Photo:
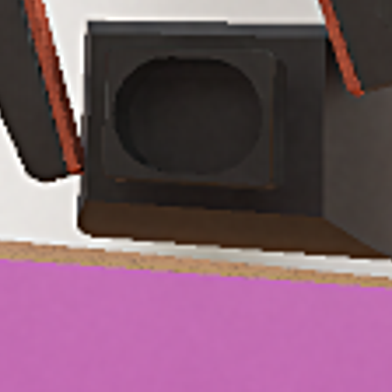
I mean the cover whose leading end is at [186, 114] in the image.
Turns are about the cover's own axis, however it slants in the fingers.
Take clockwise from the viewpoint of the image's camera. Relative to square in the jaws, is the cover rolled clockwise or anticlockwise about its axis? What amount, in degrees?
clockwise, 18°
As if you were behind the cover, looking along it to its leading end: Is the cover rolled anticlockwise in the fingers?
yes
